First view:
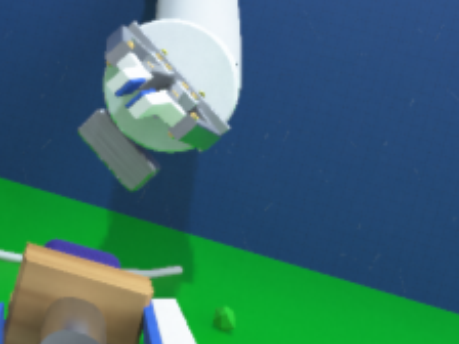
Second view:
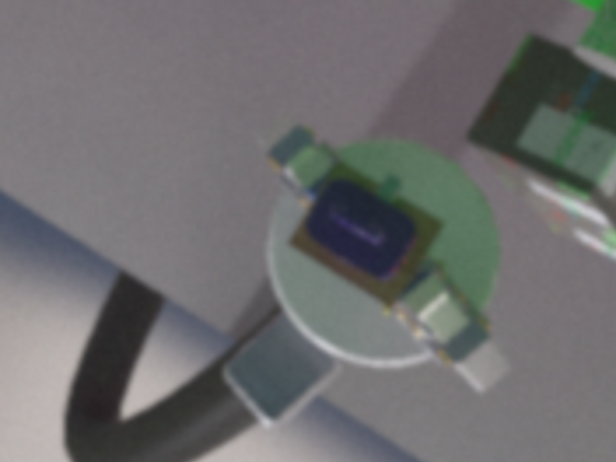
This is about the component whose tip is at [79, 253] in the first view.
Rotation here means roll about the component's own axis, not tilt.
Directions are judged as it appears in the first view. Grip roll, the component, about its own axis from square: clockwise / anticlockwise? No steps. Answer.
Clockwise
